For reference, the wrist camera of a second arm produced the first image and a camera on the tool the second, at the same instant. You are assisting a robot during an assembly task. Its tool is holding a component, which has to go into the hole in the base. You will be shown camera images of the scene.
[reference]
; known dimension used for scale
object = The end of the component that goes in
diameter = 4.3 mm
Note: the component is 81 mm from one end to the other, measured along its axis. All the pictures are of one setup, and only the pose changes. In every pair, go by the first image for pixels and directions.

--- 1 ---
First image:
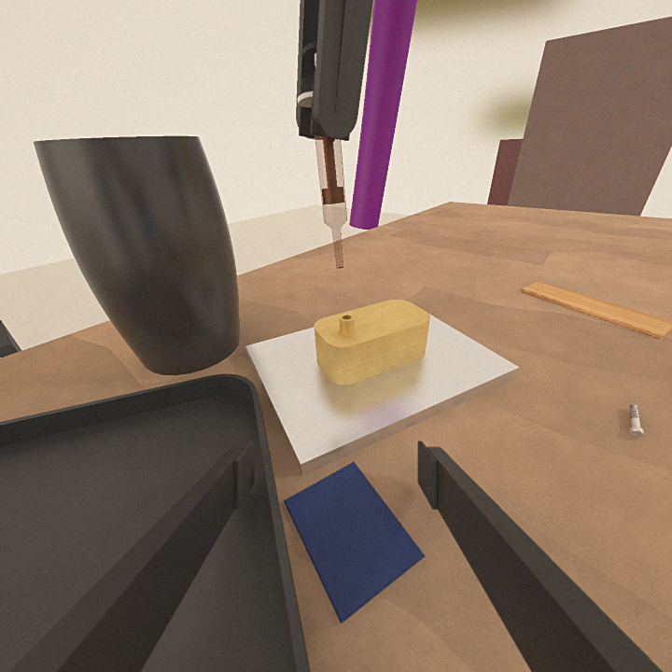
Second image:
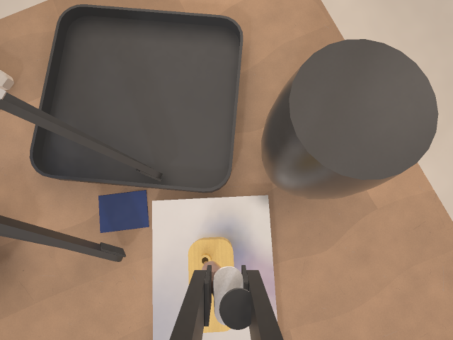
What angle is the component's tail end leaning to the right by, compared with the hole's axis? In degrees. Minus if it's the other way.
-3.7
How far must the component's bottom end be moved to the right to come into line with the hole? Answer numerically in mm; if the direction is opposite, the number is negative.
+2.6
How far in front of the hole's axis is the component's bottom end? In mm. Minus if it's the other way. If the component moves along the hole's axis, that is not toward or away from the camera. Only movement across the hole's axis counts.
-1.7
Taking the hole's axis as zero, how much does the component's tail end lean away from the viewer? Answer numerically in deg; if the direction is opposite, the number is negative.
+11.1
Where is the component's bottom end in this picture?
(340, 267)
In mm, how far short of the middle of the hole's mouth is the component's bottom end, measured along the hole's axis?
25.4 mm

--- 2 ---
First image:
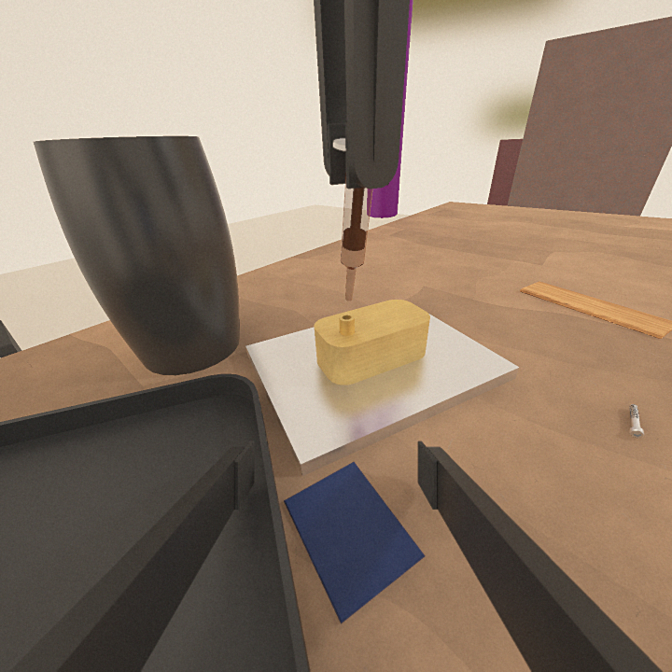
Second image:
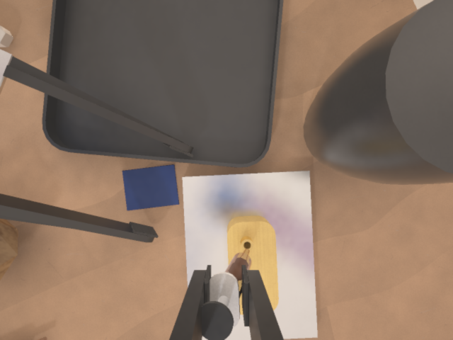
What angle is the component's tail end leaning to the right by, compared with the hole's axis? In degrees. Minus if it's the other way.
+5.1
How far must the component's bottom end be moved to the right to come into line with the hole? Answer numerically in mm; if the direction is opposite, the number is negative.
-1.1
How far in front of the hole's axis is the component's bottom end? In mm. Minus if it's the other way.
+0.5
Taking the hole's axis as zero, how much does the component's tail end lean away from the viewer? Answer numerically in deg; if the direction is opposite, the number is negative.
-10.6
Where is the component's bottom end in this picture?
(348, 299)
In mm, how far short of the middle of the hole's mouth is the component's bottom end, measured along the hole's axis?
10.4 mm
